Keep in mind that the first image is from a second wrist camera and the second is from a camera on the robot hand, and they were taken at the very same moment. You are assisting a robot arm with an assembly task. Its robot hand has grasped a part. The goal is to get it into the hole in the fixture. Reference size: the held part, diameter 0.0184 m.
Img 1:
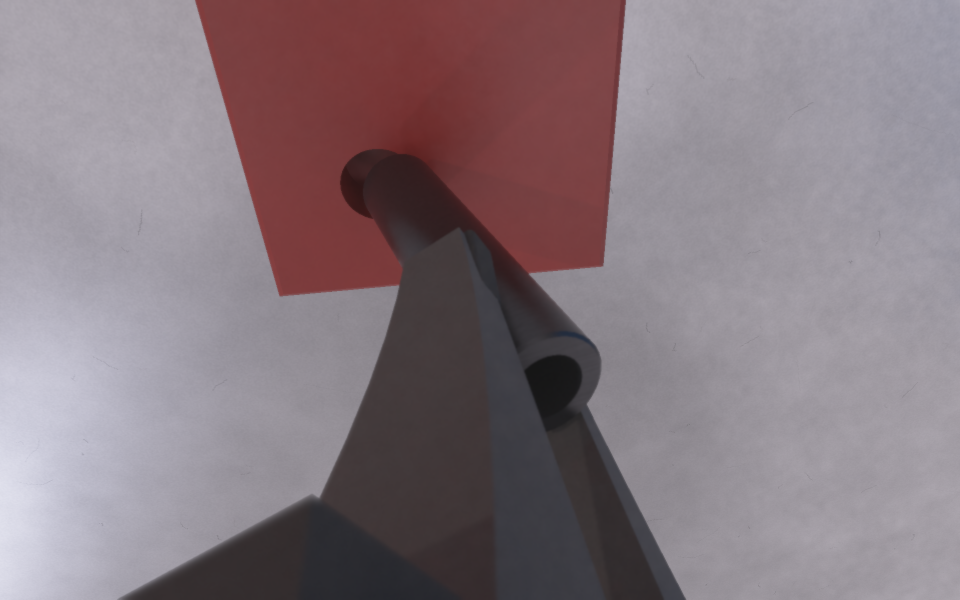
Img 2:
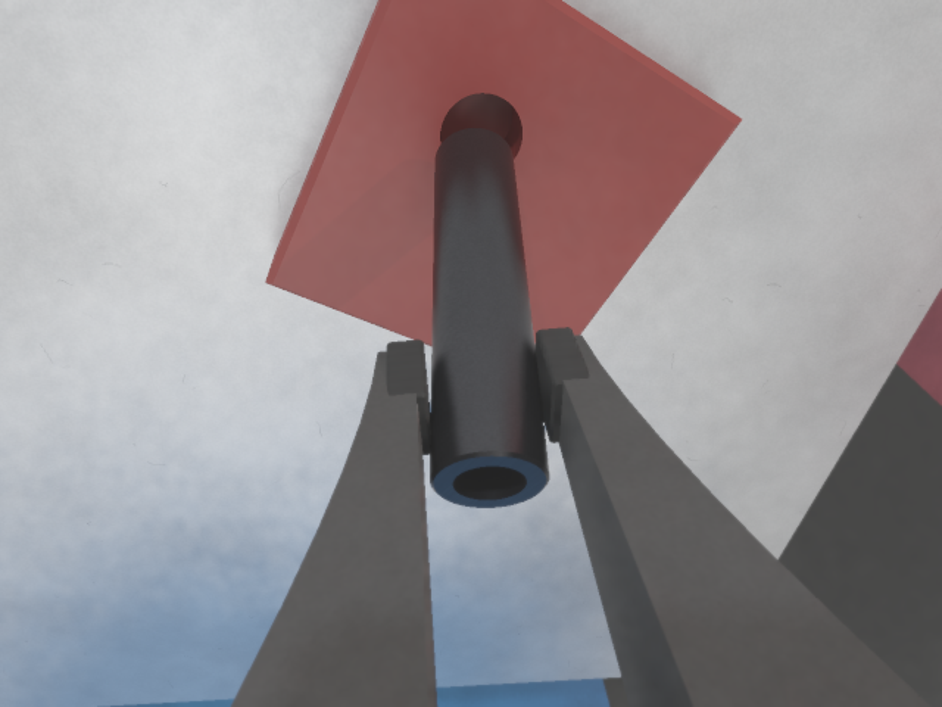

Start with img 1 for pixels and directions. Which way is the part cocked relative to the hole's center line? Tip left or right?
left
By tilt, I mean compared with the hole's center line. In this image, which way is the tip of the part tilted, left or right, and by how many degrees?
Left, 14.7 degrees
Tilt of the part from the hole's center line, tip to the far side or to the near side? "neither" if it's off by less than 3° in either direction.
far side
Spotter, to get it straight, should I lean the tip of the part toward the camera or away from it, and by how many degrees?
Toward the camera, 6.5°
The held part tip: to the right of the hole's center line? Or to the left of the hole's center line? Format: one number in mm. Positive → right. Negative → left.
5.1
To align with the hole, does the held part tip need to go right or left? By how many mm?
left, 5.1 mm
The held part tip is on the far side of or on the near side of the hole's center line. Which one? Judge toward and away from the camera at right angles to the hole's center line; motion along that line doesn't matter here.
near side
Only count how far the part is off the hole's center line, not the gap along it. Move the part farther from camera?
Yes
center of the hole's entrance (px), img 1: (379, 185)
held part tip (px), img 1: (400, 190)
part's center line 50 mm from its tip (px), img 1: (470, 284)
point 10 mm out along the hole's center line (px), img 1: (378, 204)
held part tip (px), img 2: (474, 163)
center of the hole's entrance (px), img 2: (481, 136)
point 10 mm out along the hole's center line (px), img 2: (486, 150)
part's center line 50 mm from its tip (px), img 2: (482, 325)
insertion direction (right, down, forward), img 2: [-0.10, -0.59, 0.80]
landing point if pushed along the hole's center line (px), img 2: (472, 157)
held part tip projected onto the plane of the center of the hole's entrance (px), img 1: (400, 182)
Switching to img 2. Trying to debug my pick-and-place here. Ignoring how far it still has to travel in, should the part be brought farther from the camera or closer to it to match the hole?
Closer
